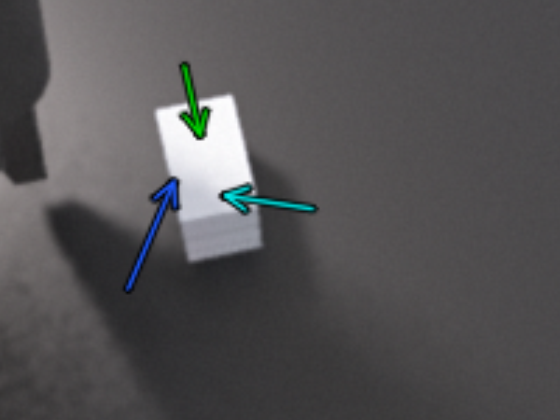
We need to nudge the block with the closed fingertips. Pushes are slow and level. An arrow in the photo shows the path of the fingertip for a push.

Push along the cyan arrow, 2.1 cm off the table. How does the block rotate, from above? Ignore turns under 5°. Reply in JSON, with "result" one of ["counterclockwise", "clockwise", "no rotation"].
{"result": "clockwise"}
